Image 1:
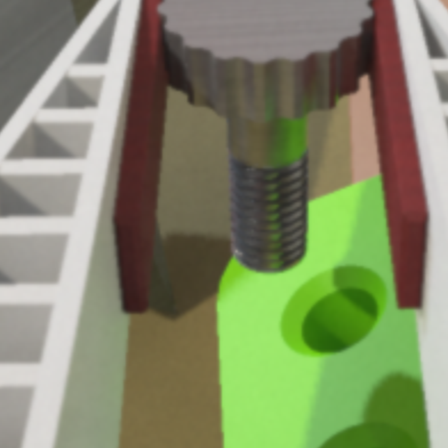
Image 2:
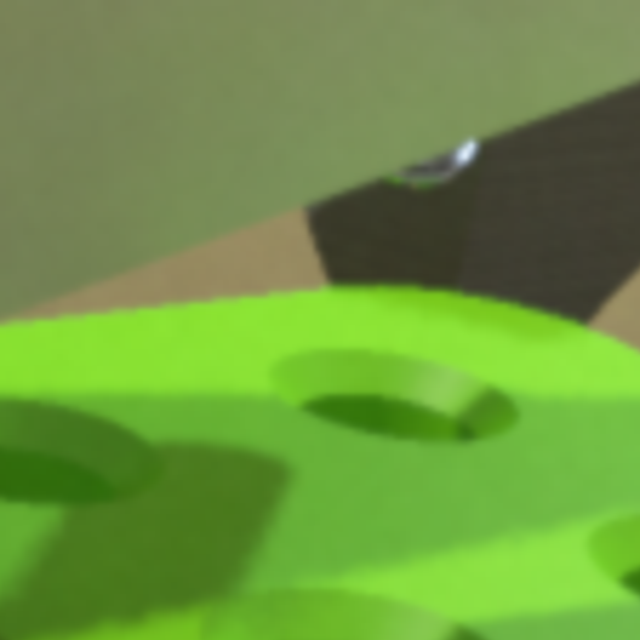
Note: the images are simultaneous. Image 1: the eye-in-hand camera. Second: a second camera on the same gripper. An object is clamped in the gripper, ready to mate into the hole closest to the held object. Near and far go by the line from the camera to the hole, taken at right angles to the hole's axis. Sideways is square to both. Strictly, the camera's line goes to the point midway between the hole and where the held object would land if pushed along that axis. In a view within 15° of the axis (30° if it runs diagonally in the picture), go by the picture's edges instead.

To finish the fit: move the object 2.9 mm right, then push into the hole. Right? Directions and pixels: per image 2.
No. Tilt the object's rear end 15° left and 18° away from the camera, pivoting on its tip. Then make that move, and slide it straight in.
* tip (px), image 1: (269,249)
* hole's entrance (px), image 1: (333,309)
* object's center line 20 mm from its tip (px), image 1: (267,91)
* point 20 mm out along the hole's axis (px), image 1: (256,181)
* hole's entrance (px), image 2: (394,394)
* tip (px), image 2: (387,134)
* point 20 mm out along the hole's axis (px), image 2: (474,9)
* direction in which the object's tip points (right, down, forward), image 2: [-0.49, 0.77, 0.40]
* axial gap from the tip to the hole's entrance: 13.1 mm
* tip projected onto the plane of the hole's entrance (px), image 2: (335,386)
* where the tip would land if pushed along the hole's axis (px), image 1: (320,330)
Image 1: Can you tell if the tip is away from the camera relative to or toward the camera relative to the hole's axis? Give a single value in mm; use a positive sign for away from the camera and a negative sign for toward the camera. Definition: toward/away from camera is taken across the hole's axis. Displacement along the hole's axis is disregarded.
-1.7
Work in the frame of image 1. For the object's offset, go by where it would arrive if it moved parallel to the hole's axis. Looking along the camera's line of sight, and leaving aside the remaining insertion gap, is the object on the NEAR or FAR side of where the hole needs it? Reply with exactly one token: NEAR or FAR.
NEAR
